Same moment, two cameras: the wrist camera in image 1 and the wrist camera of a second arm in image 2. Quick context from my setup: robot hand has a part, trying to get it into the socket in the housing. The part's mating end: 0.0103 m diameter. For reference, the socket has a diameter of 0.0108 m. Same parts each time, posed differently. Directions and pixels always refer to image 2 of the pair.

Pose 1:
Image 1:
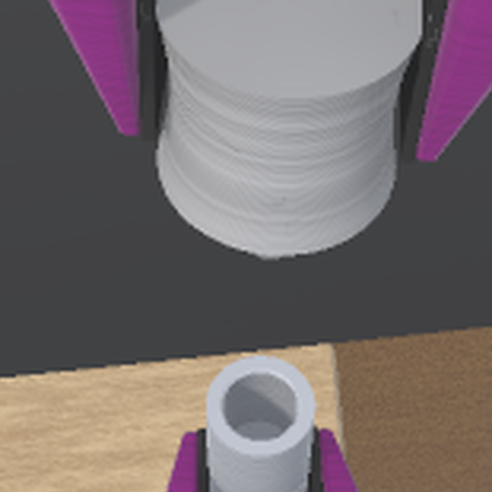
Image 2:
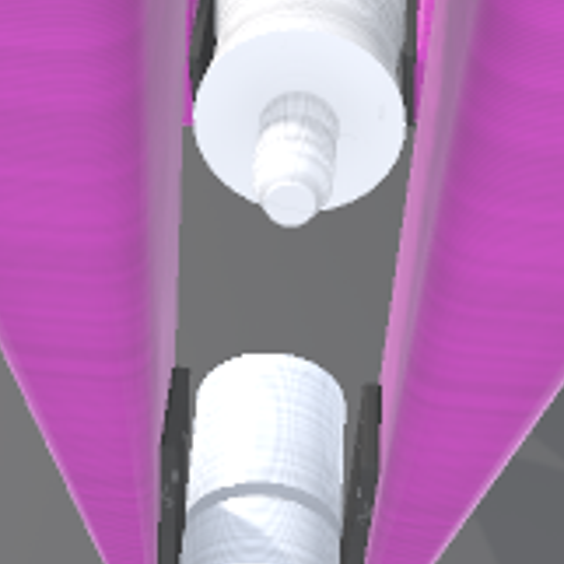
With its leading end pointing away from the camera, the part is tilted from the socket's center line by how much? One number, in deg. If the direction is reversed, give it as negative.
-1
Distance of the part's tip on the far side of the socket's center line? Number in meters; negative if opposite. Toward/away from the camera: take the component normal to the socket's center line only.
0.004
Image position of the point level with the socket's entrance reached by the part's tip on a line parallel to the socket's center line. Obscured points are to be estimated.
(275, 430)
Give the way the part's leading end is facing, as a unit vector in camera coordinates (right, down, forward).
[-0.09, 0.81, -0.58]

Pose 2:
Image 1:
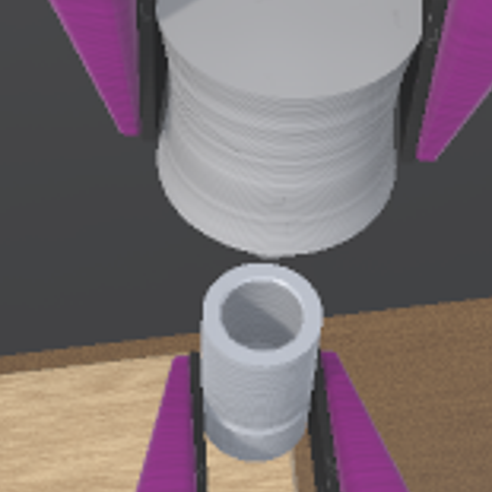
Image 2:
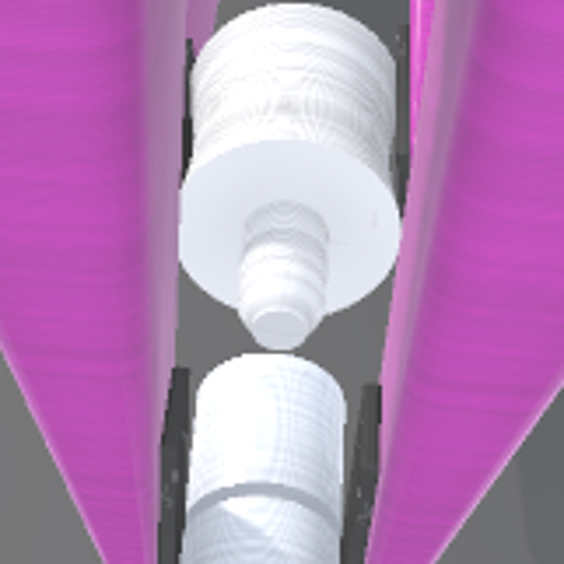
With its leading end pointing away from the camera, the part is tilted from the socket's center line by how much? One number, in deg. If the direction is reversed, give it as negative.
0
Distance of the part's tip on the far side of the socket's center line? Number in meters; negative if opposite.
0.002
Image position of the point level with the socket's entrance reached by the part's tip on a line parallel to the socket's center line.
(273, 420)
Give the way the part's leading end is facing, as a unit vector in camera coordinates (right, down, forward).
[-0.07, 0.83, -0.56]

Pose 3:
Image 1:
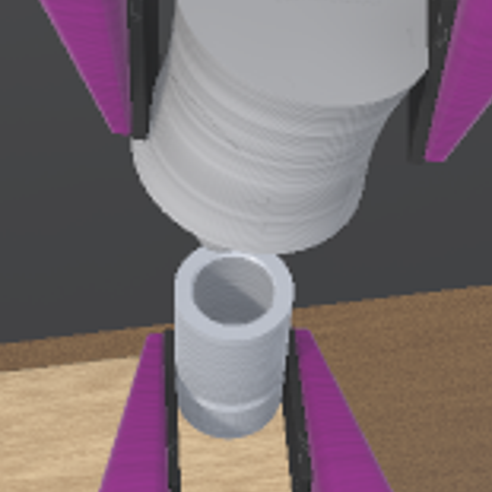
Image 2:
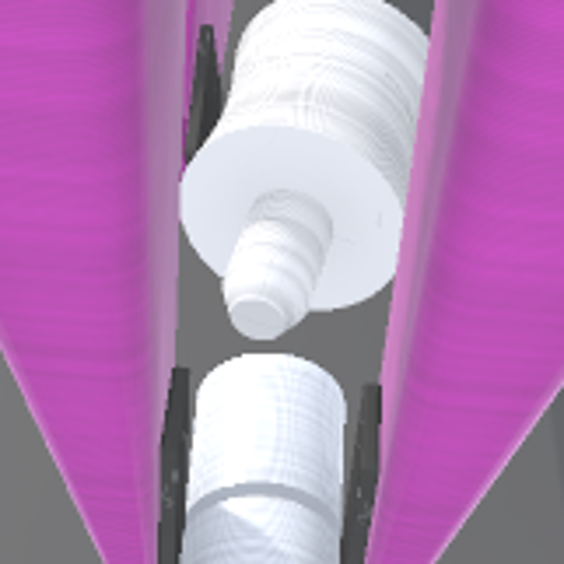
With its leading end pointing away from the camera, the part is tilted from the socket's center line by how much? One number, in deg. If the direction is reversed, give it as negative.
2
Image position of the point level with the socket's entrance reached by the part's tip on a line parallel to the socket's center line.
(250, 404)
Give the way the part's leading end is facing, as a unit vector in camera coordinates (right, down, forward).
[-0.26, 0.81, -0.52]

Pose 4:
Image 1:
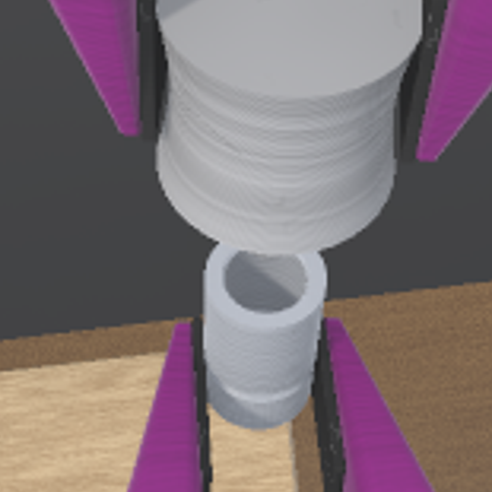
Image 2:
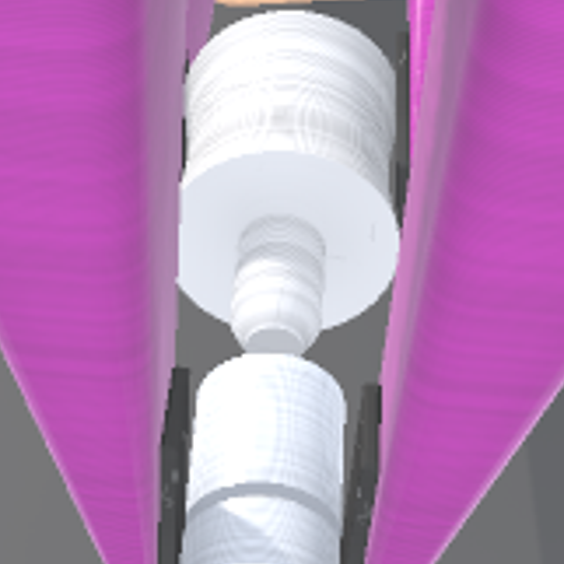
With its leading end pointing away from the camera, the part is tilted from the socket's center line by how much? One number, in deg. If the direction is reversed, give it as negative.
0
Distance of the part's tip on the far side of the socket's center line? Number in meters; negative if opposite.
0.000
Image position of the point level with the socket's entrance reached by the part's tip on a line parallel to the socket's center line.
(269, 404)
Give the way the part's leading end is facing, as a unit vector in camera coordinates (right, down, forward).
[-0.07, 0.83, -0.56]

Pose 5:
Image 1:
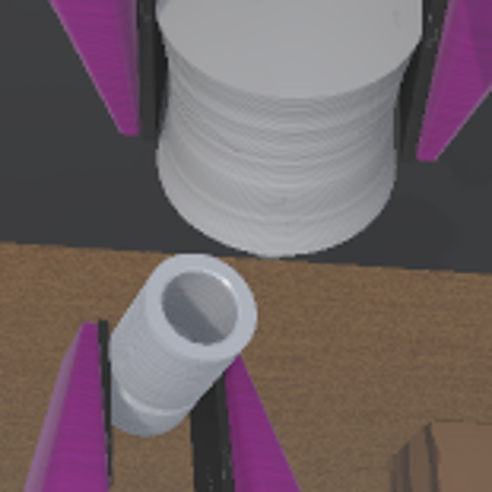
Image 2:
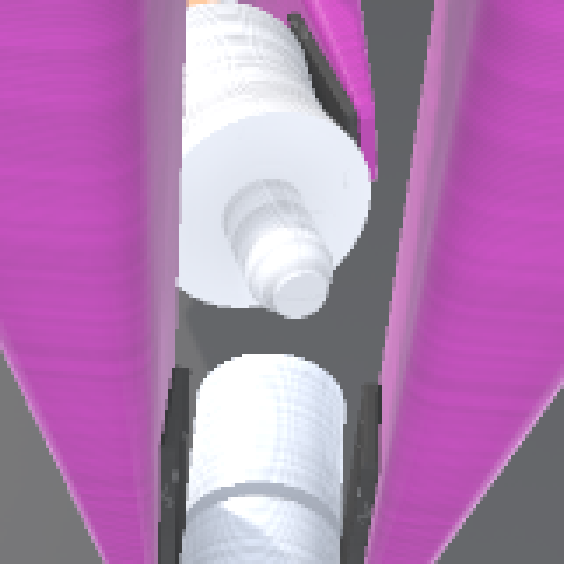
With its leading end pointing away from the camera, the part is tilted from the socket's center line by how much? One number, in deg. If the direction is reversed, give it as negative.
-6
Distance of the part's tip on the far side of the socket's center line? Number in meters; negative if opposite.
0.001
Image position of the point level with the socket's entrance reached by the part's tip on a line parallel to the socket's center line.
(294, 413)
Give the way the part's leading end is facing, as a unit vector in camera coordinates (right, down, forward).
[0.26, 0.75, -0.61]
